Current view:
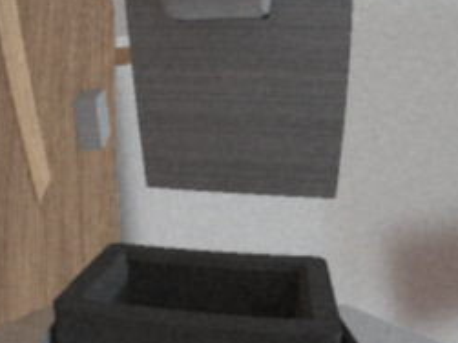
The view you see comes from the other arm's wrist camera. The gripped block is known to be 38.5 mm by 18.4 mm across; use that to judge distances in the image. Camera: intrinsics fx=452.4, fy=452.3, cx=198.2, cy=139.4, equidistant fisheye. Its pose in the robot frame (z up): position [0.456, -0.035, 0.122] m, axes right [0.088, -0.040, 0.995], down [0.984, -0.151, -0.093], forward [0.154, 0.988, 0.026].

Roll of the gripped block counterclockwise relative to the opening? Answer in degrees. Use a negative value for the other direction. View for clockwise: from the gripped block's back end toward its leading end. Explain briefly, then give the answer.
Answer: Across its leading end, its midline runs from [161, 166] to [329, 176]
Matched to the opening, that would run from [160, 168] to [329, 174]
So it's rolled about 2° clockwise
Answer: -2

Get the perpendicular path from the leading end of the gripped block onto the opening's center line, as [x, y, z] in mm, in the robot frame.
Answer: [-0.9, -3.2, -8.4]

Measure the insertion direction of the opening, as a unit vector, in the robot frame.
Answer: [0.99, 0.00, -0.10]

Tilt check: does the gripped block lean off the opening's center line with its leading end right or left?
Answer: Right

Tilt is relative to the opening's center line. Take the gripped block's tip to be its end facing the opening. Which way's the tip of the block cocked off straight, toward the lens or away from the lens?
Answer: Away

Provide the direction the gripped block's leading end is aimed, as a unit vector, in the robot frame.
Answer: [0.95, 0.32, -0.02]

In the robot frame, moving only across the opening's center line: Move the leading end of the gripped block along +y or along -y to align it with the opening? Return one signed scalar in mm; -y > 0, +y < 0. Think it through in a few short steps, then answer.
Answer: Move right ≈ -8.1 mm, along [0.10, -0.10, 0.99]
Move to the far side ≈ -4.1 mm, along [0.01, 0.99, 0.10]
y: -8.1 × -0.1 + -4.1 × 0.99 = -3.2 mm
Answer: +3.2

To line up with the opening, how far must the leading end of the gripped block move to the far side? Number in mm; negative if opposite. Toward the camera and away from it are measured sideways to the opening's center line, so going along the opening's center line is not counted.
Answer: -4.1

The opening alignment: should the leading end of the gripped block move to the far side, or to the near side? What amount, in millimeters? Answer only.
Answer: 4.1 mm to the near side
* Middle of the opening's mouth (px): [203, 282]
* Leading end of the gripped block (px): [244, 171]
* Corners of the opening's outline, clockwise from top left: [126, 253], [300, 266], [304, 315], [91, 295]
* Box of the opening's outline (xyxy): [91, 253, 304, 315]
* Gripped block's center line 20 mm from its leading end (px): [243, 84]
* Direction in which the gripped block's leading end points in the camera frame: [0.05, 0.89, 0.46]
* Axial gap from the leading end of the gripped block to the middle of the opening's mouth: 24.8 mm
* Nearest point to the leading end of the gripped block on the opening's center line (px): [205, 175]
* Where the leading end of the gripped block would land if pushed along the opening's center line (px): [239, 275]
